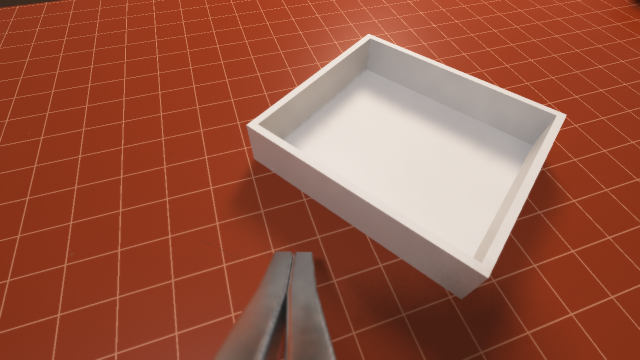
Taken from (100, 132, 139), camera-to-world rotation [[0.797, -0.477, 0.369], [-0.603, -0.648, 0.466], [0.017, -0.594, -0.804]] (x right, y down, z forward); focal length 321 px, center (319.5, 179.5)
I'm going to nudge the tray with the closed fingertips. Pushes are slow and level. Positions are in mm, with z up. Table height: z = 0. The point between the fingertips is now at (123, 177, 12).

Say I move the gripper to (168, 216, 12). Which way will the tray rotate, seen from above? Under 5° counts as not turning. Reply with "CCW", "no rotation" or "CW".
CW

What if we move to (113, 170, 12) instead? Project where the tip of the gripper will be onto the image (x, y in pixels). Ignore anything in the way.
(284, 294)

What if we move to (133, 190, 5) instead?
(297, 237)
